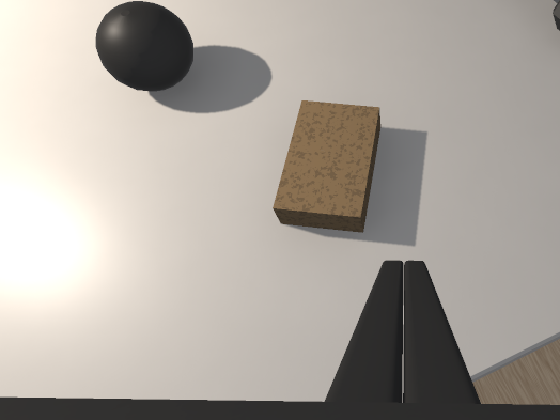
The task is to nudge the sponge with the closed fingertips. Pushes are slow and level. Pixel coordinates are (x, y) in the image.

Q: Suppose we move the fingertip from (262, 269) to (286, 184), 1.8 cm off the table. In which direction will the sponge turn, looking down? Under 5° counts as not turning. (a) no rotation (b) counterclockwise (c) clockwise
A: c
